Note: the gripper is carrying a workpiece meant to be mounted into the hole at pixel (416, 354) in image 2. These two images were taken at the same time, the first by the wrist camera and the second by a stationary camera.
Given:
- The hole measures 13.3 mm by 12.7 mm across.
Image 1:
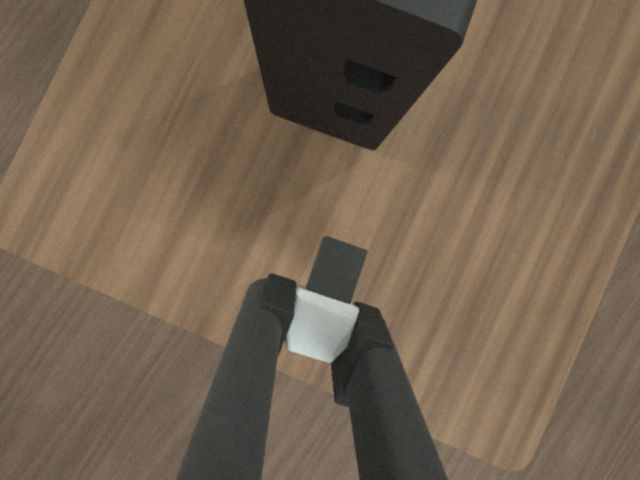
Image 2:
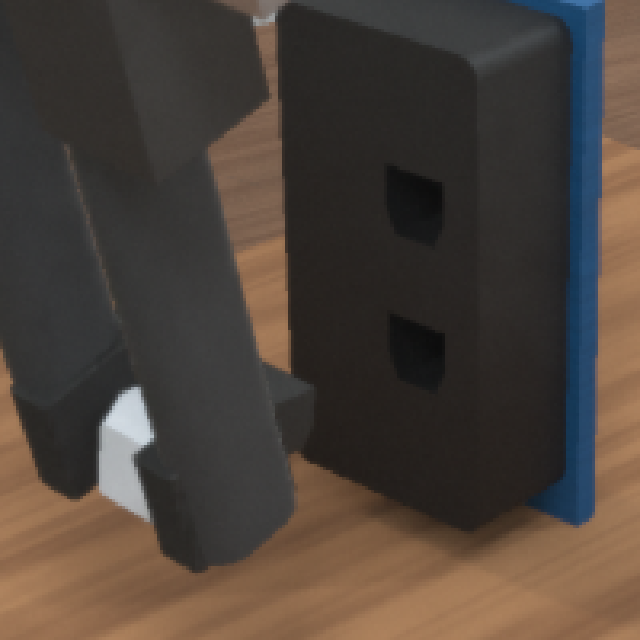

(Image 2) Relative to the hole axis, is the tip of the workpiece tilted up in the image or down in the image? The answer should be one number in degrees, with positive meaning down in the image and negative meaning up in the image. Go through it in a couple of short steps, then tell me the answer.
Tip at [285, 405]
30 mm back along its center line: [149, 465]
If it were straight, that would be at [149, 474]
The difference has a component of 8.6 px up in the image
At about 6.45 px/mm, that's 8.6 / 6.45 = 1.3 mm
Its rear end leans asin(1.3 / 30) = 2° that way, so its tip points down in the image
=> 2

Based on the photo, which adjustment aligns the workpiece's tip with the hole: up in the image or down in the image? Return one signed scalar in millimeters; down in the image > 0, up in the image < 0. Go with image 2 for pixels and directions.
2.5

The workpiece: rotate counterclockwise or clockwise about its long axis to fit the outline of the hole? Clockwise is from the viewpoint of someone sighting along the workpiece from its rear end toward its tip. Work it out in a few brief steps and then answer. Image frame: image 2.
Across its tip, its midline runs from [283, 438] to [287, 371]
Matched to the hole, that would run from [285, 440] to [285, 370]
So it's rolled about 5° clockwise
=> Counterclockwise

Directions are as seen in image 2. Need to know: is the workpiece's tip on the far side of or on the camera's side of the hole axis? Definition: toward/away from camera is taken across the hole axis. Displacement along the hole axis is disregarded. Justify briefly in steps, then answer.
Image 2: tip at [285, 405], hole at [416, 354]
Image 1: tip at [343, 243], hole at [352, 114]
Let g be the gap along the axis, d the offset away from image 2's camera, and s the offset downward in image 2
s ≈ -2.5 mm
In image 2 it looks 22.7 mm out along the axis: 0.76 g + 0.65 d = 22.7
In image 1 it looks 10.2 mm across the axis (right is positive): -0.81 d + 0.59 s = 10.2
Solving: g = 42.2 mm, d = -14.4 mm
=> Camera's side

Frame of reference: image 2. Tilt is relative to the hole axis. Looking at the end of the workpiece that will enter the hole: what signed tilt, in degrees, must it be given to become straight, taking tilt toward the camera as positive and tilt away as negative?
2°
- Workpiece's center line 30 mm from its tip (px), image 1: [311, 337]
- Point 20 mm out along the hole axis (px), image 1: [333, 170]
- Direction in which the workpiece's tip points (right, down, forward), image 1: [0.32, -0.94, 0.08]
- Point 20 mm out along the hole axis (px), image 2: [337, 395]
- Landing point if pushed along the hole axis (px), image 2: [458, 317]
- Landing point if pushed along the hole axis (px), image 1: [387, 114]
